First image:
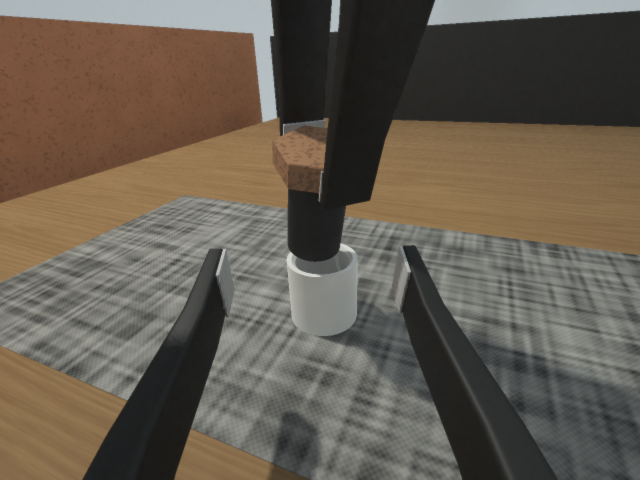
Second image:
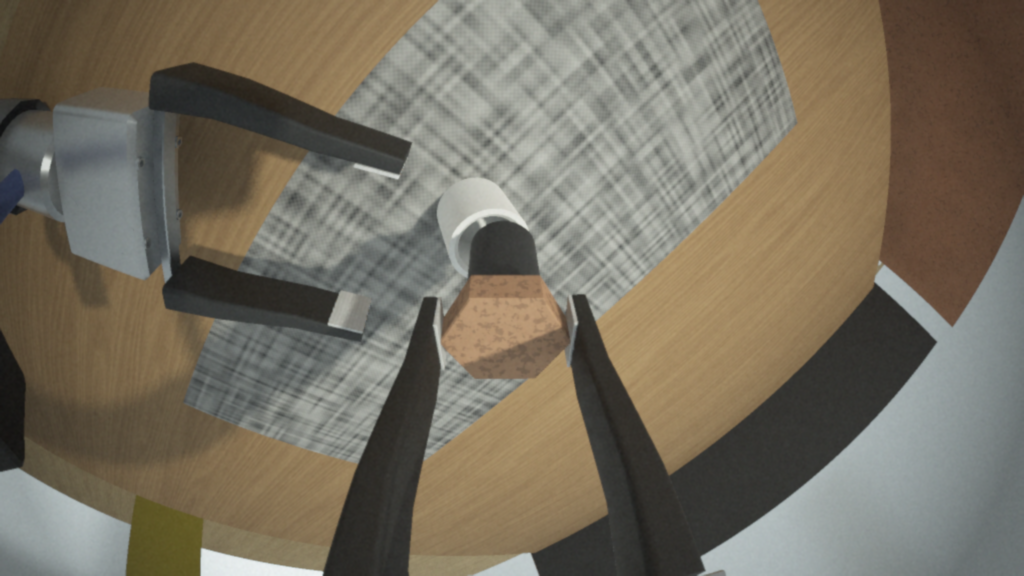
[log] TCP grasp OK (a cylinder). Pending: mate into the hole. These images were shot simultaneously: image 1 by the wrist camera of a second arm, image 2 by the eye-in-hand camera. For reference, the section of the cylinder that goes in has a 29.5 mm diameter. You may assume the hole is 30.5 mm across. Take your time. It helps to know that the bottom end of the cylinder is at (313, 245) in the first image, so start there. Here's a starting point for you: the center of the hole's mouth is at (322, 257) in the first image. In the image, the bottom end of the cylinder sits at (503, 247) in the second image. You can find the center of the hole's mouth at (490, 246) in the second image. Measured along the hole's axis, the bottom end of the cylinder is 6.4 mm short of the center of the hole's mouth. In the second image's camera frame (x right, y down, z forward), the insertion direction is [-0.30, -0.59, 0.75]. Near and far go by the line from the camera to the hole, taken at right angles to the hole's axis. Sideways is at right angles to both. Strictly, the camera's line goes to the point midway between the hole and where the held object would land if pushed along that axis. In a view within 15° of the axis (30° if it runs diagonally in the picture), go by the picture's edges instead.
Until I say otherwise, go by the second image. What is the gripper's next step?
Tilt the cylinder's rear end 14 deg to the right and 6 deg away from the viewer, pivoting on its tip. Shift the cylinder 5 mm to the left and 1 mm away from the viewer. Then guide it straight in.
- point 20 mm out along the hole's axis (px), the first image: (320, 225)
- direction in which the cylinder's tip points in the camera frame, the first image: [-0.07, 0.75, 0.66]
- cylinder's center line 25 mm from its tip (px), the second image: (503, 279)
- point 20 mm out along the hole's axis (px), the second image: (502, 270)
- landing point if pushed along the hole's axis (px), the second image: (499, 240)
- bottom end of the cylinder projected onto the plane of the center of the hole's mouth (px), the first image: (314, 255)

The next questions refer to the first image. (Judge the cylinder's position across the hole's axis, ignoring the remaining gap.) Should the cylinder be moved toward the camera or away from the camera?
toward the camera

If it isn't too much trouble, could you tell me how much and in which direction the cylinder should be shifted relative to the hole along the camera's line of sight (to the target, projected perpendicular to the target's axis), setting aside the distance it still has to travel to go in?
3 mm toward the camera
